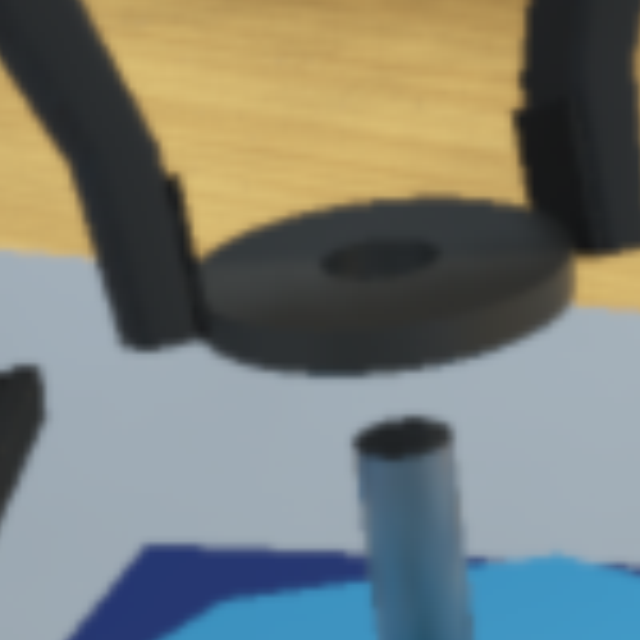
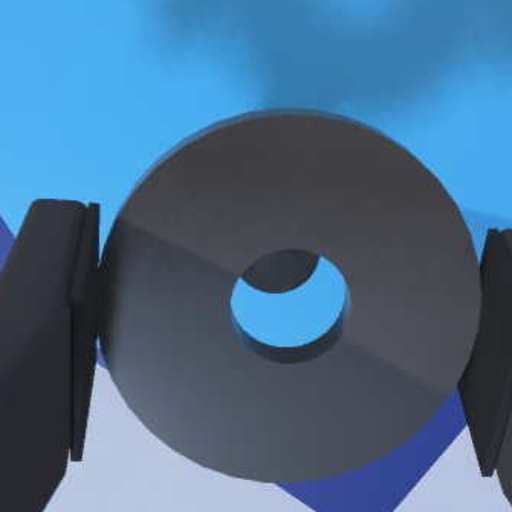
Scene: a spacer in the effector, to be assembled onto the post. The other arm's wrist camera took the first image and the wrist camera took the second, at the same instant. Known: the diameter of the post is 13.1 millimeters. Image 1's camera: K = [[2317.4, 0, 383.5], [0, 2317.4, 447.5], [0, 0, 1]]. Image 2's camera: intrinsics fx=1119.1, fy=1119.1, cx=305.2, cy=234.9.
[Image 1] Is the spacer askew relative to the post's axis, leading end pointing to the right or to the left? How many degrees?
0°

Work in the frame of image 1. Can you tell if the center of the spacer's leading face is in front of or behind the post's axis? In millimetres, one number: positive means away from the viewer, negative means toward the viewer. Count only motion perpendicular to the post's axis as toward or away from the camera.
0.5

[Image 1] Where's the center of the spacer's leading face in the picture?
(384, 302)

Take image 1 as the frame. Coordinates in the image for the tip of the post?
(402, 438)

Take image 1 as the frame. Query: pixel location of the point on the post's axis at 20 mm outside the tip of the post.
(386, 293)

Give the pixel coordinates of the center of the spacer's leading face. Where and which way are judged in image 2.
(287, 292)

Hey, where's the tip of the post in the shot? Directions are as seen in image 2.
(276, 251)

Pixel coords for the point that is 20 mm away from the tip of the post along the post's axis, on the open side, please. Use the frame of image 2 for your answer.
(287, 291)

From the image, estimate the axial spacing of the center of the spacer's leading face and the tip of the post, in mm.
18.7

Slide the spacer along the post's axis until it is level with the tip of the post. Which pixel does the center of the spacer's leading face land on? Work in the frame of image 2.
(277, 254)

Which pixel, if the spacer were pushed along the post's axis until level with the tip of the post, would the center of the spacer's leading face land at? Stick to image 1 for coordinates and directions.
(400, 436)
